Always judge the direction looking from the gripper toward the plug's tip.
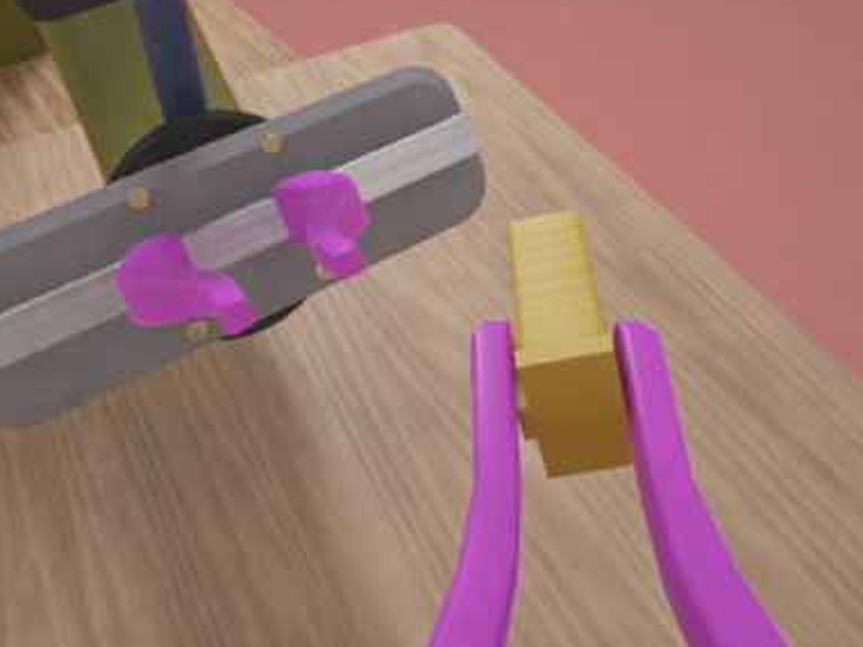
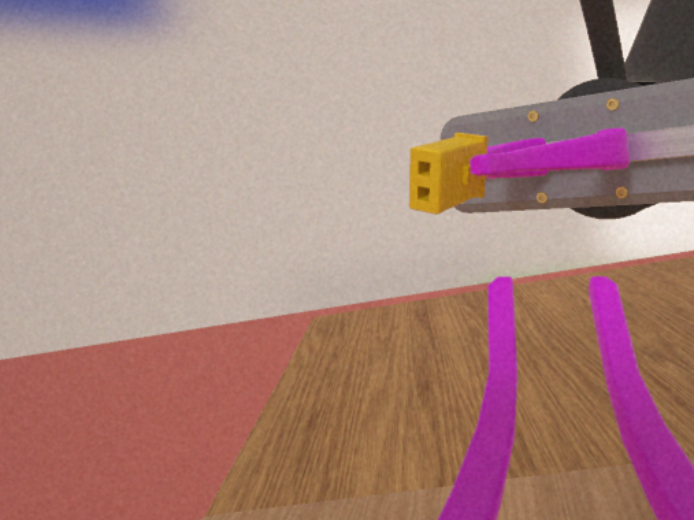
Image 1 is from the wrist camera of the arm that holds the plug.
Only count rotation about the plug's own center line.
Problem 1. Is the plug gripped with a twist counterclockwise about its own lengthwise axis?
yes
